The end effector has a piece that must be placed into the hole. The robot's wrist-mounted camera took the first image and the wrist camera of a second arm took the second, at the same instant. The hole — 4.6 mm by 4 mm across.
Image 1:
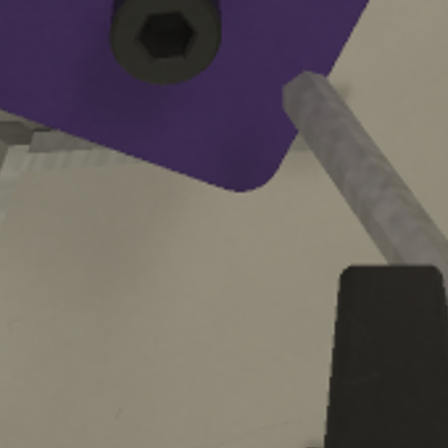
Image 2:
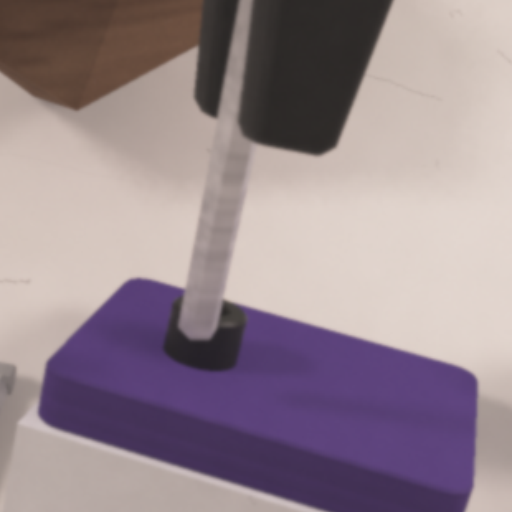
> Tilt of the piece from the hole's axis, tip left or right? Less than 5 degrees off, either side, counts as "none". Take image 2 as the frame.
none
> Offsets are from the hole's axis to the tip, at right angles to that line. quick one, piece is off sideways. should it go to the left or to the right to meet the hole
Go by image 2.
to the right
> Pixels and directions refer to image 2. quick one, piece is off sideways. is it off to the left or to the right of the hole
to the left
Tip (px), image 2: [197, 329]
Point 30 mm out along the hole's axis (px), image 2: [268, 56]
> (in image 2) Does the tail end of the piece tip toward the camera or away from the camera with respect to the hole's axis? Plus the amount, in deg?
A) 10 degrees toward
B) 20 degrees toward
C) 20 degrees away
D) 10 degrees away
B
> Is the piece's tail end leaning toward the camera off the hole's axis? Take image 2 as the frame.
Yes
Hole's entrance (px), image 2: [210, 307]
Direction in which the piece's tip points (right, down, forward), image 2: [-0.13, 0.72, 0.68]
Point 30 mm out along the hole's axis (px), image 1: [160, 271]
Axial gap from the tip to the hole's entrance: 0.0017 m
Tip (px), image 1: [302, 90]
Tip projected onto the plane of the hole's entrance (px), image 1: [301, 79]
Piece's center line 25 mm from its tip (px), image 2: [236, 136]
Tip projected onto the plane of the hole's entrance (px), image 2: [193, 343]
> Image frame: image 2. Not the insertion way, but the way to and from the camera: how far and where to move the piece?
12.0 mm farther from the camera
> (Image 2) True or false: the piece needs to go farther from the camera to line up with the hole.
True
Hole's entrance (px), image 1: [166, 37]
